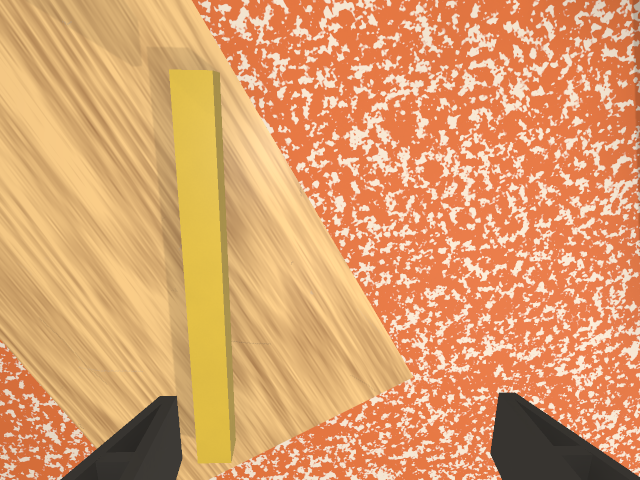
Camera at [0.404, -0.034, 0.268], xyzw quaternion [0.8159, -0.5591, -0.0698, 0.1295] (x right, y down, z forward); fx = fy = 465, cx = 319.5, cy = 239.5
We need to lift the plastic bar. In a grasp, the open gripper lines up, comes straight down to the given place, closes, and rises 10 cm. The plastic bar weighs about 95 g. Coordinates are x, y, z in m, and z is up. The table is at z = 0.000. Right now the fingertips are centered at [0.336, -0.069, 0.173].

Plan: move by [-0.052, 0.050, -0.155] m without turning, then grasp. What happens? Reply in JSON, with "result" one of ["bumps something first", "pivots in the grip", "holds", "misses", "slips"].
{"result": "holds"}

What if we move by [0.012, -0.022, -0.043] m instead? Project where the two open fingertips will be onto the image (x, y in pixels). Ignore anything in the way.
[287, 328] and [517, 327]

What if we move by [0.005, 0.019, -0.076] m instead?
[185, 271] and [382, 270]

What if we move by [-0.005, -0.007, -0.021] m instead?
[215, 400] and [478, 397]

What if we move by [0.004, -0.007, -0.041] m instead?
[237, 338] and [471, 336]
